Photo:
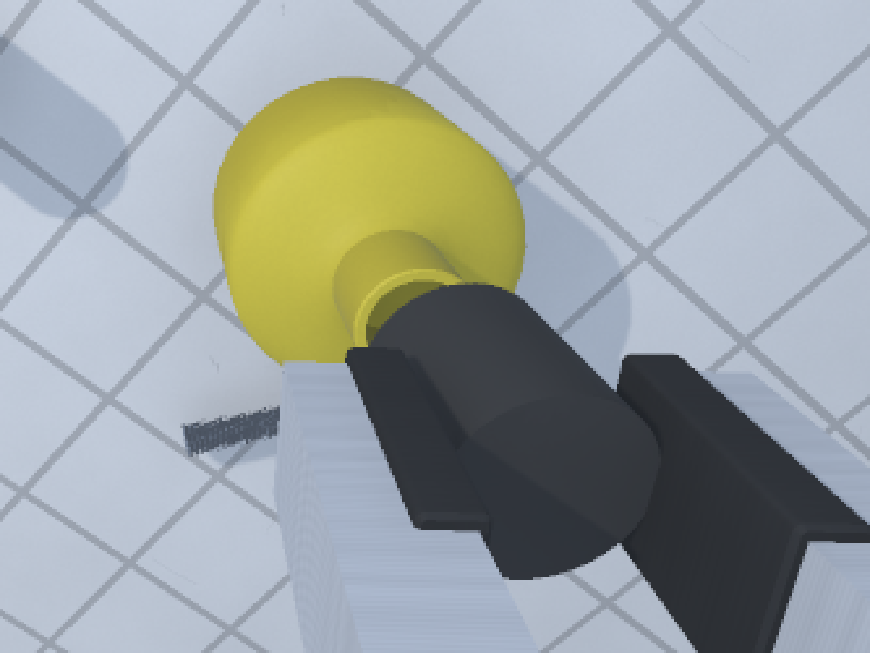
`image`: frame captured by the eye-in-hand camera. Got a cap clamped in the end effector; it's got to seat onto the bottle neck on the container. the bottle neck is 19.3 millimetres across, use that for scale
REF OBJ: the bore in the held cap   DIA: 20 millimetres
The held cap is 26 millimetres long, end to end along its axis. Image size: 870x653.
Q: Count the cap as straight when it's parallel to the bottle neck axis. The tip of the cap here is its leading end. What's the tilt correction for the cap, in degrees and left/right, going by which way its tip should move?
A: 4° right
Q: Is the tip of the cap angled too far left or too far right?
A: Too far left
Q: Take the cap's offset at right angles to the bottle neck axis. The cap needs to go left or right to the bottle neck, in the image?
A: Right
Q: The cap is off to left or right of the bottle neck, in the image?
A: Left
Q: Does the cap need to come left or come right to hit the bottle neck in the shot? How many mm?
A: Right, 2.0 mm
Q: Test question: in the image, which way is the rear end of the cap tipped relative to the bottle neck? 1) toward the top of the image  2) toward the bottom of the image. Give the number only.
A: 2
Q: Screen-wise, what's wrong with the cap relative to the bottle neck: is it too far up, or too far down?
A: It's too far up on the screen.
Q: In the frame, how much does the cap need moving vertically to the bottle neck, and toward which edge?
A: 5.0 mm, toward the bottom edge
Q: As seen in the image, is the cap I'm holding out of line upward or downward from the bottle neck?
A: upward
